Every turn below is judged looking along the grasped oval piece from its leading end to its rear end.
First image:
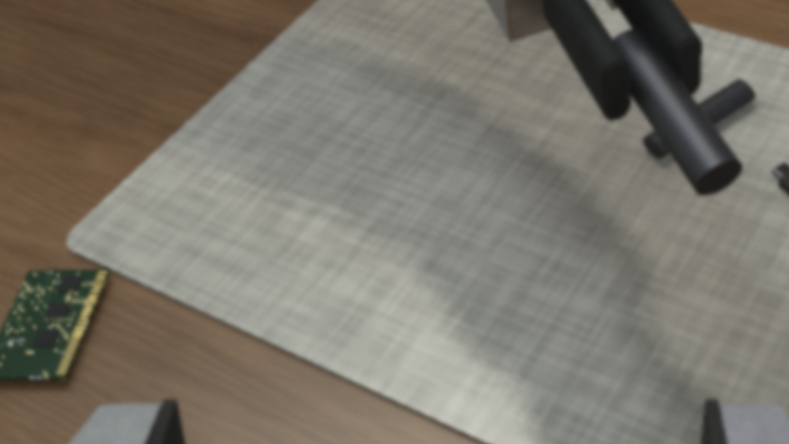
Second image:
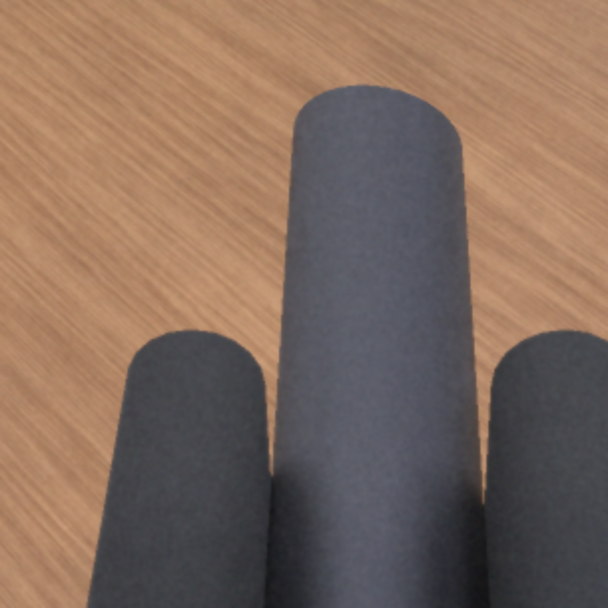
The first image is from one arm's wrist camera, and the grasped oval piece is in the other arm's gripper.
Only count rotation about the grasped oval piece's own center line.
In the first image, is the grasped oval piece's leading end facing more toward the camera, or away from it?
Toward
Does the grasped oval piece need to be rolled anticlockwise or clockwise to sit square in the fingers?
Clockwise
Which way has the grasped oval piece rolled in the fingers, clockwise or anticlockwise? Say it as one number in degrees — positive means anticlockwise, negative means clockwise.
18
